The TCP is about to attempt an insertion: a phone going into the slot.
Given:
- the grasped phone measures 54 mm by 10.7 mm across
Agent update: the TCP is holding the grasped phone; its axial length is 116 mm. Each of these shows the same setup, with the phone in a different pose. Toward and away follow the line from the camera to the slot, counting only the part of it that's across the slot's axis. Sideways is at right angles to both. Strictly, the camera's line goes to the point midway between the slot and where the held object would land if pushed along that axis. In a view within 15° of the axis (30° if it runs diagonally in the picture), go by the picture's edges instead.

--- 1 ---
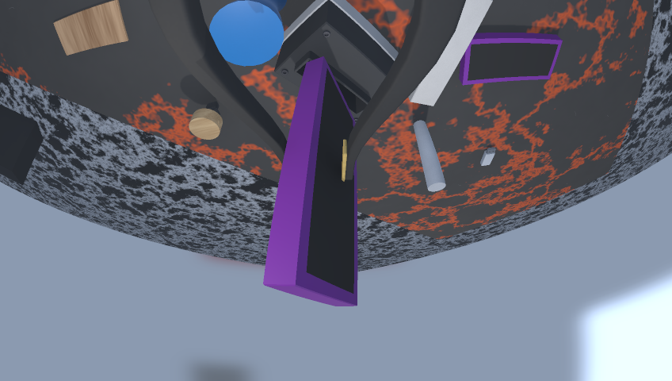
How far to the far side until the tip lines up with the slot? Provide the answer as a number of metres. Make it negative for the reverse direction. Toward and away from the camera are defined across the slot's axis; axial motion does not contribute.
+0.0033
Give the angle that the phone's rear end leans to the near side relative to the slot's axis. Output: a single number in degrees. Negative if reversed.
+7.7
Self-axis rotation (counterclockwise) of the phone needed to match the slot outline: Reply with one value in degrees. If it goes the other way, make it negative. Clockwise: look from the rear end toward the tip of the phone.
+22.8
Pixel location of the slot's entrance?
(335, 89)

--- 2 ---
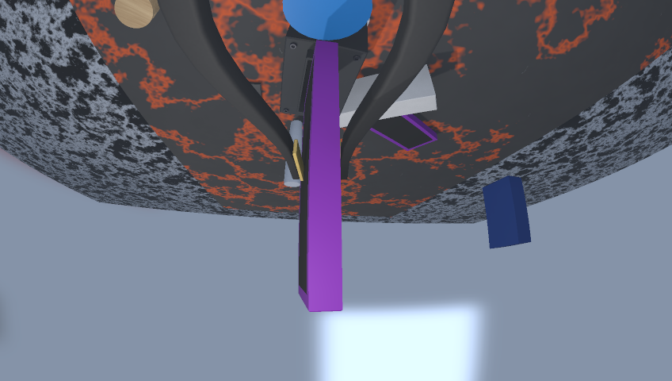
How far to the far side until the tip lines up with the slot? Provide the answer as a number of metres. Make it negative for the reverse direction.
+0.0256
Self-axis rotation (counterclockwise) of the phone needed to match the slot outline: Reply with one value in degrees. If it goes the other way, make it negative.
-1.1
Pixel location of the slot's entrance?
(311, 90)

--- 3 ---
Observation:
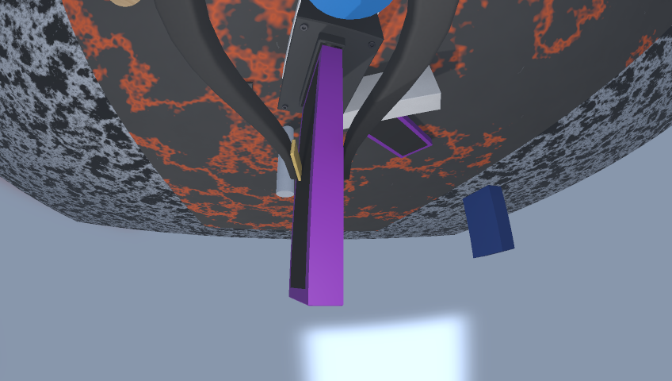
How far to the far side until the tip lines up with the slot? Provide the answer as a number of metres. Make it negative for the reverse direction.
+0.0029
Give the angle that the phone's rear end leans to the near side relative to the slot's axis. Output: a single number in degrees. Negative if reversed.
0.0
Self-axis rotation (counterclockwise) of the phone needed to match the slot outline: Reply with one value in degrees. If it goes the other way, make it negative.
-0.7
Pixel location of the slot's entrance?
(318, 79)

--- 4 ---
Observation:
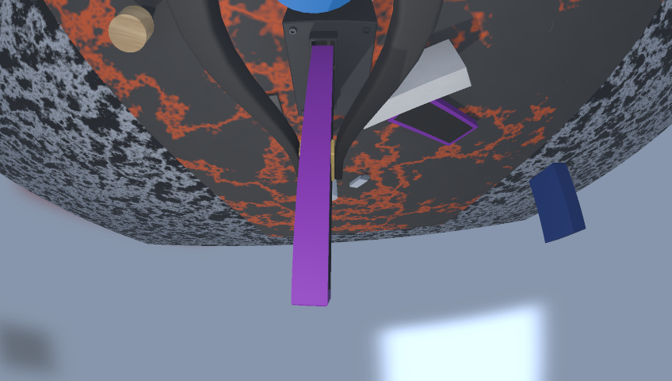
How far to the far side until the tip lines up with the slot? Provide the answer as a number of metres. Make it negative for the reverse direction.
0.0000
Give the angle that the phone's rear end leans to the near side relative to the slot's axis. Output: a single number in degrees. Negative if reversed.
0.0
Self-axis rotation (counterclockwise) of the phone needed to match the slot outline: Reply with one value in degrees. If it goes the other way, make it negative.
0.0
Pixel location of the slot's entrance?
(324, 79)

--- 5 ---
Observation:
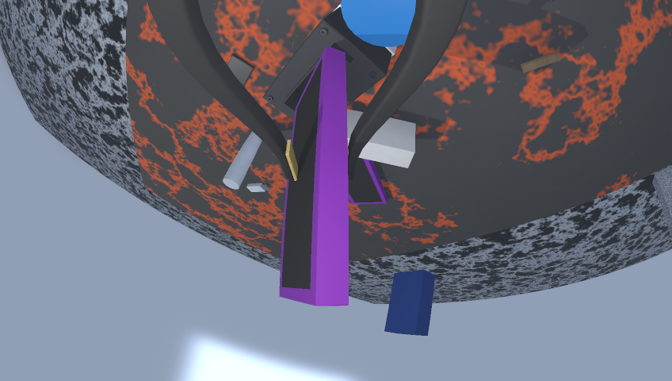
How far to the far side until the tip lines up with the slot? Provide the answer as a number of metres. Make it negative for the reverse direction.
+0.0086
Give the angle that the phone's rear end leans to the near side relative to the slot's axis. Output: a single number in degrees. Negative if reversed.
-2.5
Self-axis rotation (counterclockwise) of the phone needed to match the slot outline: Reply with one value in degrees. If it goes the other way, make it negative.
-13.2
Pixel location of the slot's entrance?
(311, 85)

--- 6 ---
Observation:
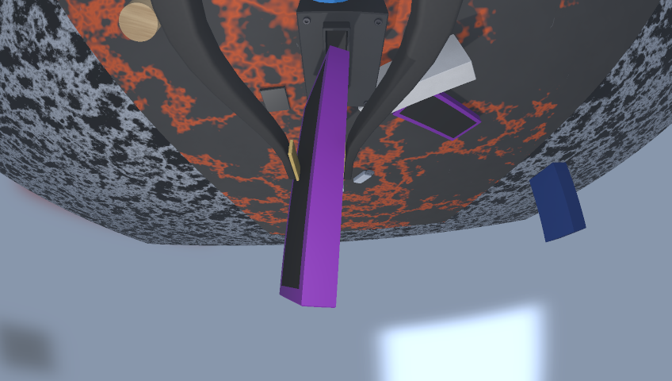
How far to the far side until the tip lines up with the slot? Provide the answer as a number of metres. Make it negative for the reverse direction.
-0.0023
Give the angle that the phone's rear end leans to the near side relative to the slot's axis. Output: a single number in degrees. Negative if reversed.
-0.2
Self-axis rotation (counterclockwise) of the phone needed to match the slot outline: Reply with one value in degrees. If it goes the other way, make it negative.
+19.5
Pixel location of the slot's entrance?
(336, 68)

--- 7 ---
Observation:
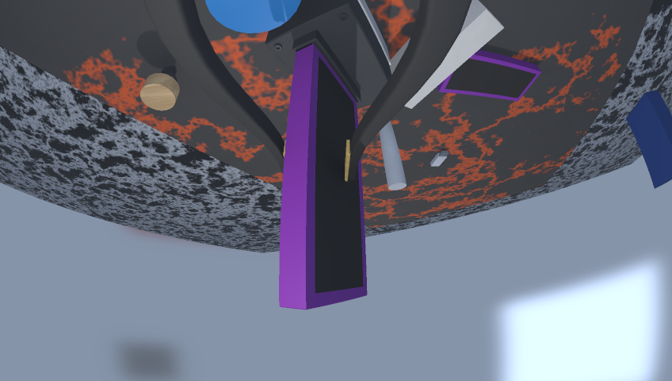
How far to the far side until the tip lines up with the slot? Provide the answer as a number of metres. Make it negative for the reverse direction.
-0.0002
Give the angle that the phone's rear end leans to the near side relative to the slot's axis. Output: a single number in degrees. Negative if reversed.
+0.2
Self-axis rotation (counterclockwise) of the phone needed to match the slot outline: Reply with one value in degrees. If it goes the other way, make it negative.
0.0
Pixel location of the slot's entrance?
(330, 78)

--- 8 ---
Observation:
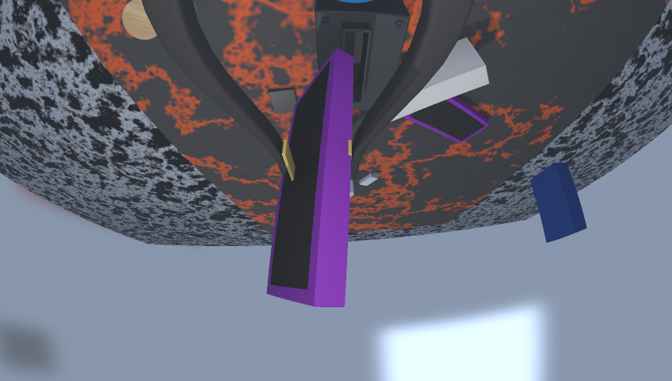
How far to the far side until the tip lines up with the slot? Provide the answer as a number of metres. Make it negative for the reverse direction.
-0.0050
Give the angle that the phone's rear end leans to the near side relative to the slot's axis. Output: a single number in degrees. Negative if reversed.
+0.2
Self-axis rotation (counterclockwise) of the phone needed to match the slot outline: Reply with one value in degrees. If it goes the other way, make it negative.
+30.5
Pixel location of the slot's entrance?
(354, 71)
